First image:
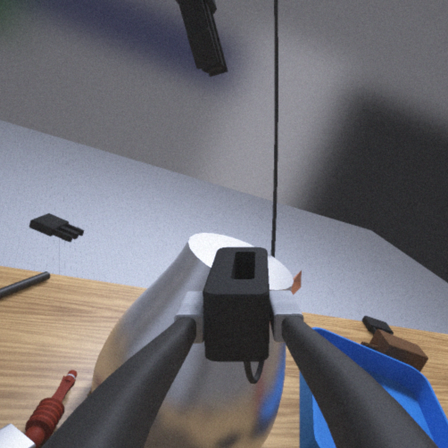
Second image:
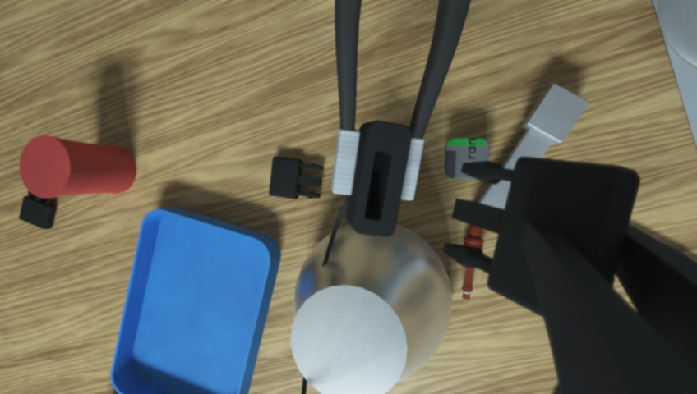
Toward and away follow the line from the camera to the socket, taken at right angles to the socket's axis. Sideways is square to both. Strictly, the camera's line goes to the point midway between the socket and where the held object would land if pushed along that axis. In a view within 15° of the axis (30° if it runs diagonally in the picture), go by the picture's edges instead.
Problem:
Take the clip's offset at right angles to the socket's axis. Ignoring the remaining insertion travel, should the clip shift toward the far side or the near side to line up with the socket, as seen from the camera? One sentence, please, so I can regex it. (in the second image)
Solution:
It should shift toward the near side.
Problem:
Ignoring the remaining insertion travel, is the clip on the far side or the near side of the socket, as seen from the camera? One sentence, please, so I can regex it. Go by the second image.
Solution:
It is on the far side.
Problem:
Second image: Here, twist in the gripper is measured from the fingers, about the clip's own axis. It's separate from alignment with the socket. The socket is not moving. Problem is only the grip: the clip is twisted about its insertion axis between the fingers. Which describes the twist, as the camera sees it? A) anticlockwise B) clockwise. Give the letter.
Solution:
B
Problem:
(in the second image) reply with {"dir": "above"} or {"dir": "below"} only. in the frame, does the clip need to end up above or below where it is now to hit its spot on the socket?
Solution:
{"dir": "below"}
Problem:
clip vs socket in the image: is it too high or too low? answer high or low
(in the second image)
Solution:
high
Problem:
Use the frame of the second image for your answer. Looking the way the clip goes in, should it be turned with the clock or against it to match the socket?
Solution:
Against it
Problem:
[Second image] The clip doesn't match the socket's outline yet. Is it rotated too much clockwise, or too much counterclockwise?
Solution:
It's rotated too much clockwise.
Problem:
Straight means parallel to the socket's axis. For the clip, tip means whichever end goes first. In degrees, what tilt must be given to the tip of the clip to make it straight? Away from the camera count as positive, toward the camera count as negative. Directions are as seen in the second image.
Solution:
+14°
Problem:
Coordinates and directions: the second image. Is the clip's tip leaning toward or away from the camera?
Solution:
It's leaning toward the camera.
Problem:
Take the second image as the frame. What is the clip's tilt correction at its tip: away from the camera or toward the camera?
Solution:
The tip needs 14° away from the camera.
